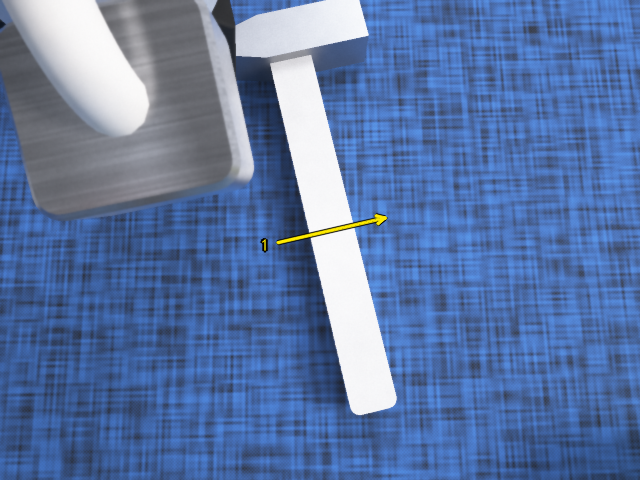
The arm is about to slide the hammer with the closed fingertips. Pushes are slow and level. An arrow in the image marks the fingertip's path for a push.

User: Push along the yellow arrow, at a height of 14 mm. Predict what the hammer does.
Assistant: It slides, and turns counterclockwise by about 30° (seen from above).
